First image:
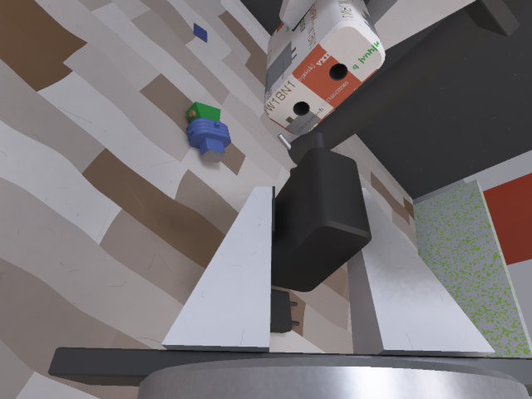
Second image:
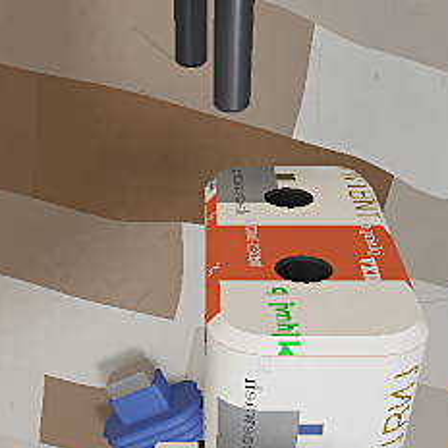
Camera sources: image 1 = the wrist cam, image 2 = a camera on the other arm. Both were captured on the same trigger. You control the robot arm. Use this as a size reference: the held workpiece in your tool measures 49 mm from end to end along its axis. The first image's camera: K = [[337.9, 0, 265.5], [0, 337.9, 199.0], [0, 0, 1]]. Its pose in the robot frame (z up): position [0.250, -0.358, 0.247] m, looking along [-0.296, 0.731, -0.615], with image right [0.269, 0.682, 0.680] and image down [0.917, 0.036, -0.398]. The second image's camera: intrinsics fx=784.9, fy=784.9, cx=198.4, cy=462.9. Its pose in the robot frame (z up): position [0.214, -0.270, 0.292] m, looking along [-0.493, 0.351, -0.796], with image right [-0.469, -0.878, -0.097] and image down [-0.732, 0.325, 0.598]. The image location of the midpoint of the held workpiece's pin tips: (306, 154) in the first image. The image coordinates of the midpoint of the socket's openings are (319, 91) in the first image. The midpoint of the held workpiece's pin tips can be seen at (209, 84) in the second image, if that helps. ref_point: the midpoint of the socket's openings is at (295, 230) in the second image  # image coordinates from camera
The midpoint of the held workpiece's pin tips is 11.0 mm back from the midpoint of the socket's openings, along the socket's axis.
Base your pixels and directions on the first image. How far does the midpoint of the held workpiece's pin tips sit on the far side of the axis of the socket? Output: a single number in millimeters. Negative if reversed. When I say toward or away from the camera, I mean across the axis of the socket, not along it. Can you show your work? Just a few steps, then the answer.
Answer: The first image: leading end at (306, 154), socket at (319, 91)
The second image: leading end at (209, 84), socket at (295, 230)
Let g be the gap along the axis, d the offset away from the first image's camera, and s the offset to the right in the first image
s ≈ -6.9 mm
In the first image it looks 22.3 mm out along the axis: 0.53 g + 0.85 d + 0.04 s = 22.3
In the second image it looks 17.1 mm out along the axis: 0.91 g + 0.24 d - 0.35 s = 17.1
Solving: g = 10.9 mm, d = 19.7 mm
=> 19.7

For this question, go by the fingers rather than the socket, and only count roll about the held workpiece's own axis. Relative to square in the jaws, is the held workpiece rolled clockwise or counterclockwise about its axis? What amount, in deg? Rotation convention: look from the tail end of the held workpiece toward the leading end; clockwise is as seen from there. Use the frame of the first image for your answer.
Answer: clockwise, 23°

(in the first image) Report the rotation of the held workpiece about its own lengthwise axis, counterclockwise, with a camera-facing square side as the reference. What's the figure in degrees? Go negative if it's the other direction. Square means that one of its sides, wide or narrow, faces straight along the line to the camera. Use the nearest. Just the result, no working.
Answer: -31

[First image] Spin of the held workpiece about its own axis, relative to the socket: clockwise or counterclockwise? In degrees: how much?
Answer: counterclockwise, 15°
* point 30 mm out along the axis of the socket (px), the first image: (325, 144)
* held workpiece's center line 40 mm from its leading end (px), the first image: (311, 239)
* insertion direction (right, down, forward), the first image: [0.03, -0.75, 0.66]
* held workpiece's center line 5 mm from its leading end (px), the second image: (210, 41)
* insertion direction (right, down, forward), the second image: [0.00, 0.75, 0.66]
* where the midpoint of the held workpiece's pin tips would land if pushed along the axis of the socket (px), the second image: (209, 170)
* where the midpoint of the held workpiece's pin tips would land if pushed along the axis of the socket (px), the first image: (305, 136)

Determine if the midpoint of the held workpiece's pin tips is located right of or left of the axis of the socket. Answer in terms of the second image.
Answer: left
